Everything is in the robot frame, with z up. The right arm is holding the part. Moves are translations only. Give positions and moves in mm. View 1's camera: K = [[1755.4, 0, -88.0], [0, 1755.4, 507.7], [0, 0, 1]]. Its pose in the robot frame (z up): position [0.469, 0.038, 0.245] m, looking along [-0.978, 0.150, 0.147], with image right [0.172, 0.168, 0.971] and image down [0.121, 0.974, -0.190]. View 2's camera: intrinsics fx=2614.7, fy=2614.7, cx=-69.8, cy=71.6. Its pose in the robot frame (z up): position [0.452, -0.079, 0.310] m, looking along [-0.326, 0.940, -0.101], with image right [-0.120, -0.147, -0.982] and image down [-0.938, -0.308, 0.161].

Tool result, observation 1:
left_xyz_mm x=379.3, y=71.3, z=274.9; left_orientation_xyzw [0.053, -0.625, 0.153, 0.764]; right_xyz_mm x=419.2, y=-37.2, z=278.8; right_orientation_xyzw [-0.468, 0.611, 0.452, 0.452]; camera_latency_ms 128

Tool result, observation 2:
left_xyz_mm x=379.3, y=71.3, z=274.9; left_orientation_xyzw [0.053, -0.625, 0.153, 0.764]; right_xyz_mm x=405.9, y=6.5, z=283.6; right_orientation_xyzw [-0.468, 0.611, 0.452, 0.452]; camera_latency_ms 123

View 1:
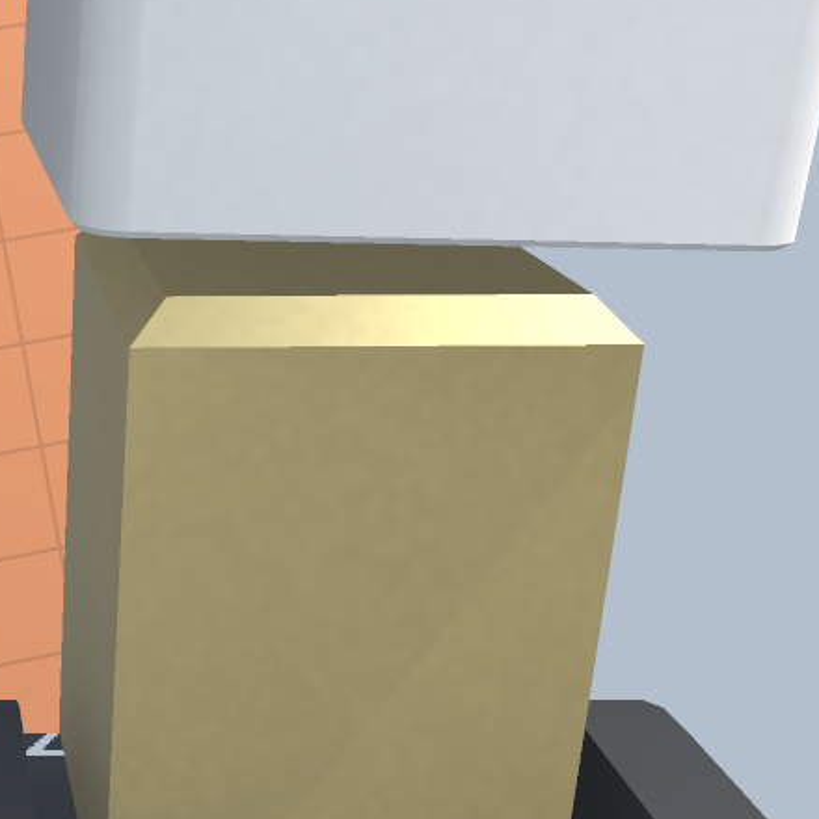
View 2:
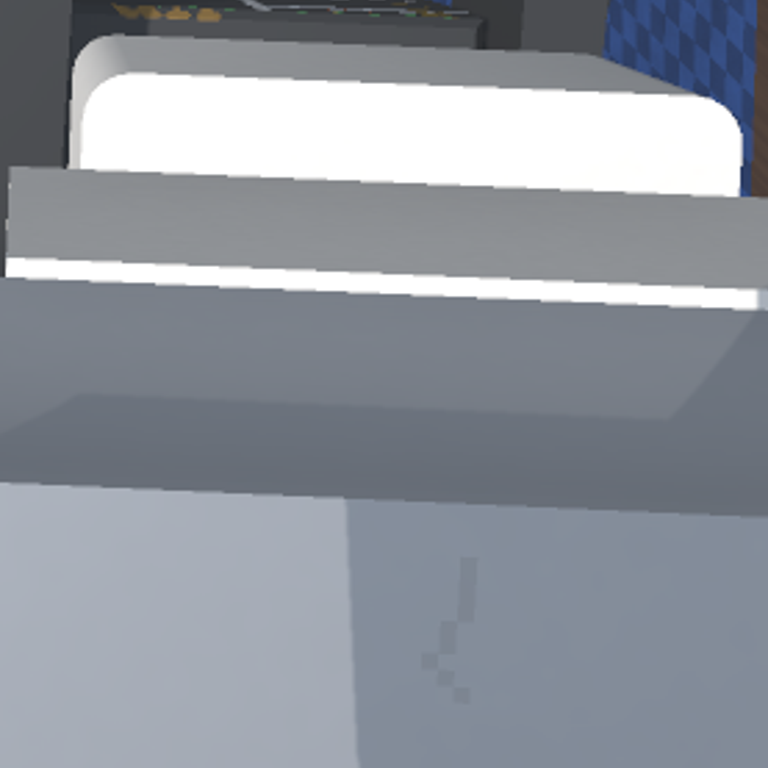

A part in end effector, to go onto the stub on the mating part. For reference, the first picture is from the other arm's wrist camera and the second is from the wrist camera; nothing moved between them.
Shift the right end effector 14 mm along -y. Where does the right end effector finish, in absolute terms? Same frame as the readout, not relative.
x=405.9, y=-7.5, z=283.6
